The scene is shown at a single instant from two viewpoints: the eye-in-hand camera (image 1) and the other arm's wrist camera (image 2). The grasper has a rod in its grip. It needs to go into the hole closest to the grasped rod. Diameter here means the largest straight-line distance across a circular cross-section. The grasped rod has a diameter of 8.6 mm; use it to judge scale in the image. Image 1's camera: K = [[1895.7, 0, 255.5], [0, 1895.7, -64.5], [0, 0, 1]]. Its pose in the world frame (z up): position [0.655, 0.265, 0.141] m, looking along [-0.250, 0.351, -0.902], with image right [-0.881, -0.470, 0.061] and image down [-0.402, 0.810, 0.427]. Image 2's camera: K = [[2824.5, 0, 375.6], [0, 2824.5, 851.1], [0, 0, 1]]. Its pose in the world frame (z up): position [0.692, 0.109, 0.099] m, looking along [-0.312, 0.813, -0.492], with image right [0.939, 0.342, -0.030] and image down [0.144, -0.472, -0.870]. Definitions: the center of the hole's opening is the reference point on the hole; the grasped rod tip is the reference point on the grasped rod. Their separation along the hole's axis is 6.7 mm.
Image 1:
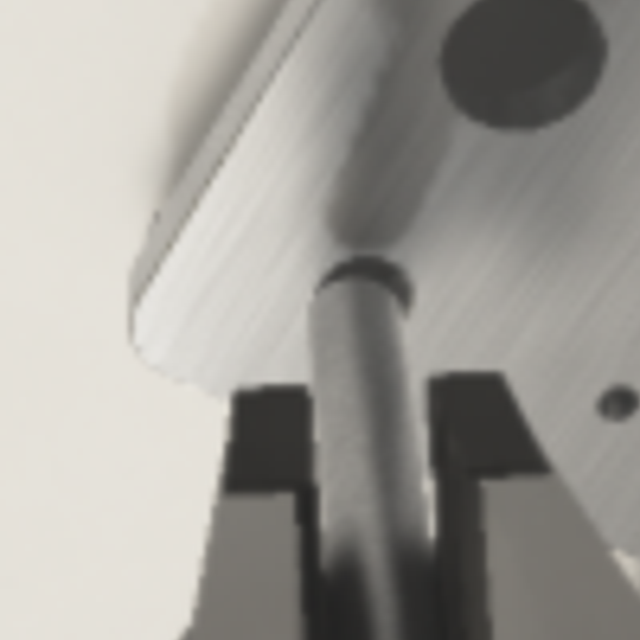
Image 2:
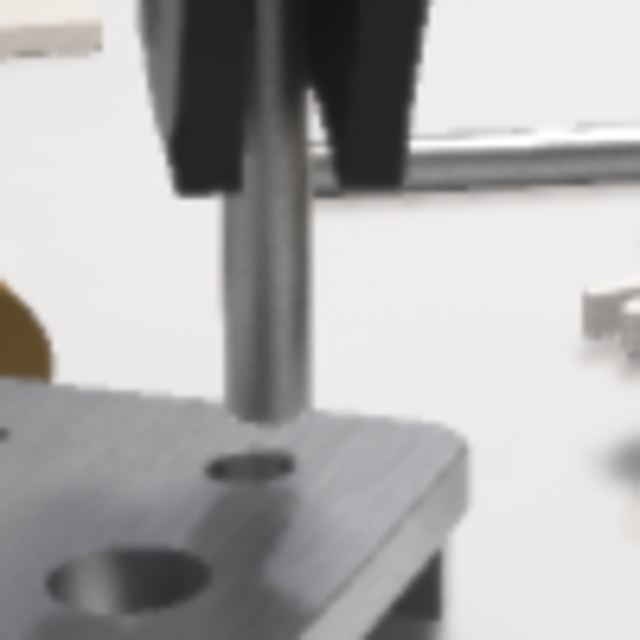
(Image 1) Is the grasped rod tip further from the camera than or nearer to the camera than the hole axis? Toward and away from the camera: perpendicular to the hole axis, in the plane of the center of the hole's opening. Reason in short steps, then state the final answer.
Image 1: tip at [353, 314], hole at [364, 299]
Image 2: tip at [268, 411], hole at [249, 464]
Let g be the gap along the axis, d the offset away from image 1's camera, and s the offset to the right in image 1
s ≈ -1.3 mm
In image 1 it looks 1.1 mm out along the axis: 0.6 g + 0.8 d = 1.1
In image 2 it looks 5.1 mm out along the axis: 0.93 g + 0.36 d - 0.09 s = 5.1
Solving: g = 6.8 mm, d = -3.7 mm
Final answer: nearer
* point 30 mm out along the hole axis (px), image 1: [406, 522]
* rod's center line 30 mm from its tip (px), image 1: [379, 555]
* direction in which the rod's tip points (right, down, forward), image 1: [-0.02, -0.44, 0.90]
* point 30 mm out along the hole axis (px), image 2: [232, 166]
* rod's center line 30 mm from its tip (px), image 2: [265, 101]
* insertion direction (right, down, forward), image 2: [0.03, 0.87, 0.49]
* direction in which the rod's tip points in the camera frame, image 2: [-0.01, 0.88, 0.48]
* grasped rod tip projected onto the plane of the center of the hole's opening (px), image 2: [271, 475]
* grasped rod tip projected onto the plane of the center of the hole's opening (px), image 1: [345, 270]
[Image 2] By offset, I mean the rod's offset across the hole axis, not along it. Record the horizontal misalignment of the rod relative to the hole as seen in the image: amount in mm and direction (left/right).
2.2 mm right
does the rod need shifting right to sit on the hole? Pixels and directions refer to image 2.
no
